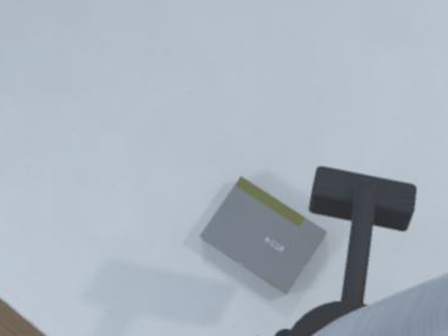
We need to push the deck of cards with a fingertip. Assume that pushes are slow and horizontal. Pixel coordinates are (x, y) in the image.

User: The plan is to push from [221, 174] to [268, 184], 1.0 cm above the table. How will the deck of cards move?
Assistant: It slides, and turns clockwise by about 25° (seen from above).
